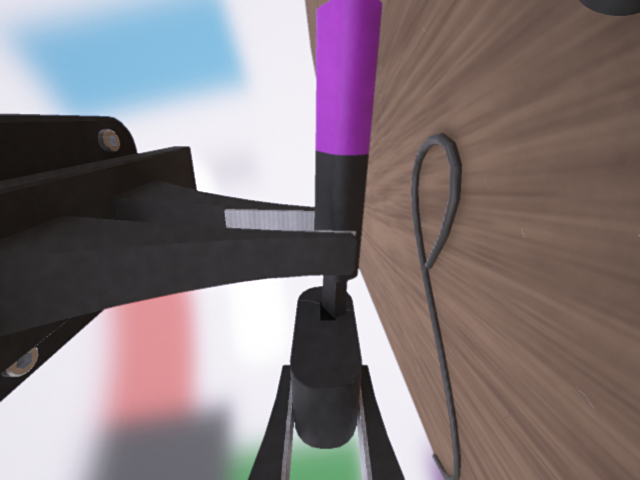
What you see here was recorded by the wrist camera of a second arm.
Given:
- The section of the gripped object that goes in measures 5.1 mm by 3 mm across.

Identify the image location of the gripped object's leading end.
[333, 309]
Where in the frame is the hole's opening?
[328, 310]
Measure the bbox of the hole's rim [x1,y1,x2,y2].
[320, 302, 337, 320]
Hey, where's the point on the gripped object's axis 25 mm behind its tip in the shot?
[338, 204]
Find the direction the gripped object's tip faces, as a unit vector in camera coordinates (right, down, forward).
[-0.02, 0.91, 0.41]
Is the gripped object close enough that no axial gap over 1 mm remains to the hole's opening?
yes
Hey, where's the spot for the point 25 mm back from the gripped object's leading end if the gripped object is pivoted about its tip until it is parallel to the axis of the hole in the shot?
[335, 205]
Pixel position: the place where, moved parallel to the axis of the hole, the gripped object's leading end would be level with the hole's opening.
[333, 310]
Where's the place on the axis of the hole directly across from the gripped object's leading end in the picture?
[328, 309]
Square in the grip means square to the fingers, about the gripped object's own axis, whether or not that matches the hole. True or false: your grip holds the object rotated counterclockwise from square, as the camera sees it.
True
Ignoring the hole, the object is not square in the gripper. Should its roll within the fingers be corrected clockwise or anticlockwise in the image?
Clockwise
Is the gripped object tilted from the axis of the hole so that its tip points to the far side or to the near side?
near side
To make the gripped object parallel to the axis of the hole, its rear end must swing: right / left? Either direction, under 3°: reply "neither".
neither
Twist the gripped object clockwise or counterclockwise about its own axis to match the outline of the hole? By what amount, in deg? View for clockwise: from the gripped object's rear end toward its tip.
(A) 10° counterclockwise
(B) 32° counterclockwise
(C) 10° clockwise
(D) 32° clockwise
D
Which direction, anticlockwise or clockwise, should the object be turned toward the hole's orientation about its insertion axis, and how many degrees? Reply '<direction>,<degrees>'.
clockwise,32
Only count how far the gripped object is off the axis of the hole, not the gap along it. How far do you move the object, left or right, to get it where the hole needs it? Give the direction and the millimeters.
1 mm left
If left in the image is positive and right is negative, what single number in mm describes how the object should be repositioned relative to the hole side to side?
+1 mm
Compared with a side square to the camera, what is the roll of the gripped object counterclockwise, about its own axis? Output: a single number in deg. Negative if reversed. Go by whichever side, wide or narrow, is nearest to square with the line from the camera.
36
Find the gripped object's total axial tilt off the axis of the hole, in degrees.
3
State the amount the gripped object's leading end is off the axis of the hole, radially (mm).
1
